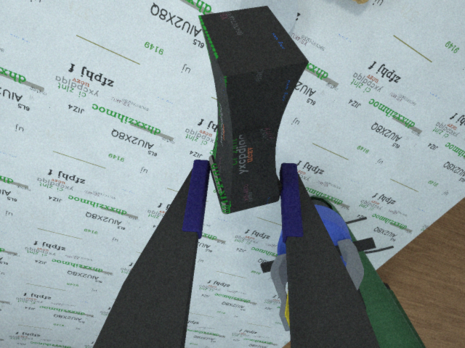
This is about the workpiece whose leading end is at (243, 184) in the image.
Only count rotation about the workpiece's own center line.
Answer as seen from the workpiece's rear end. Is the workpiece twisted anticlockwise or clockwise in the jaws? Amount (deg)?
anticlockwise, 18.6°
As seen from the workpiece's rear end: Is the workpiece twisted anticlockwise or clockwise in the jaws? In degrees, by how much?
anticlockwise, 18.6°
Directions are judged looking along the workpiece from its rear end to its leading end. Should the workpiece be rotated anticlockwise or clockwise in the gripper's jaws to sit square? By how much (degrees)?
clockwise, 18.6°
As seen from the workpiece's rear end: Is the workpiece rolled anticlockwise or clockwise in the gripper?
anticlockwise
